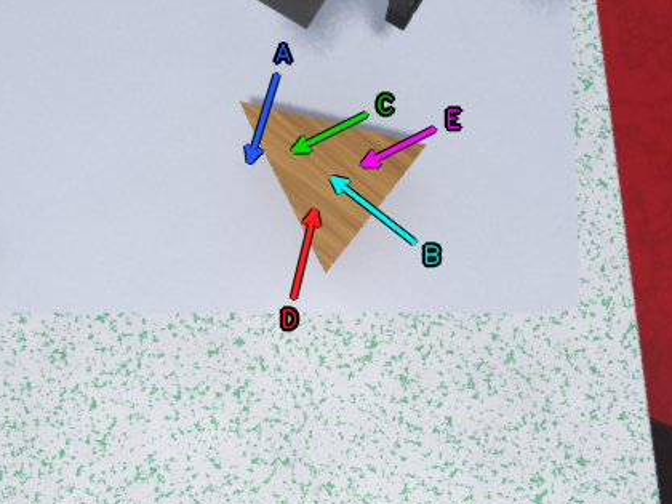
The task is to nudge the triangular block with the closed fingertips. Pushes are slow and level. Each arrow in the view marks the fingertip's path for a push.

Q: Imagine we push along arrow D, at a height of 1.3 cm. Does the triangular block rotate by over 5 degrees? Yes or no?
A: Yes
